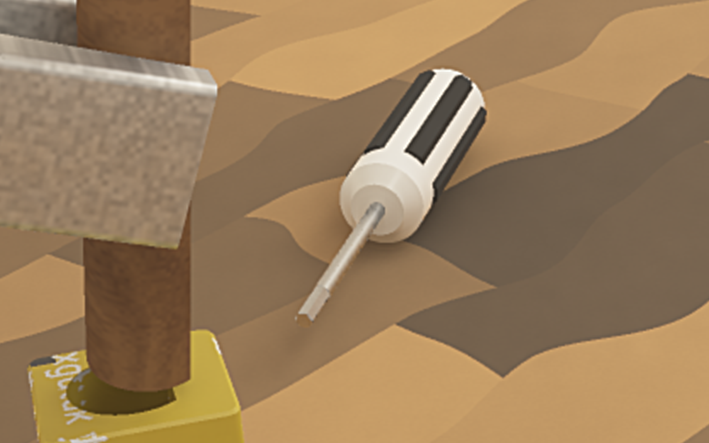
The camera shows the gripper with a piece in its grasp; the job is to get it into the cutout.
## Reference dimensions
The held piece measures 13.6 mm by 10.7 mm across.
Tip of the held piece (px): (147, 353)
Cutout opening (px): (130, 383)
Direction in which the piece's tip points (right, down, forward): [-0.05, 0.86, 0.51]
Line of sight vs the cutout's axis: 63 degrees
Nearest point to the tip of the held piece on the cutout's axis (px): (127, 357)
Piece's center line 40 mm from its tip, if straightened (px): (102, 18)
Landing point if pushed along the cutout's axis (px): (150, 380)

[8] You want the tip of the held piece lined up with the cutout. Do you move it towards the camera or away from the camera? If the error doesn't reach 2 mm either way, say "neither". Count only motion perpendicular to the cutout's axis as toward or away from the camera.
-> neither

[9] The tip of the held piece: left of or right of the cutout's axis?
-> Right

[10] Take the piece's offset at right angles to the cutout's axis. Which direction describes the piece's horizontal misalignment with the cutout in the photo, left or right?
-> Right

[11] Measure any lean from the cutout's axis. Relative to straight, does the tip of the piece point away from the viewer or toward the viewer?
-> away

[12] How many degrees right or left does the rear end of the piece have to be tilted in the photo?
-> 5° left.

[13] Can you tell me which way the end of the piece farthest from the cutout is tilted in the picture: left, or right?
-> Right
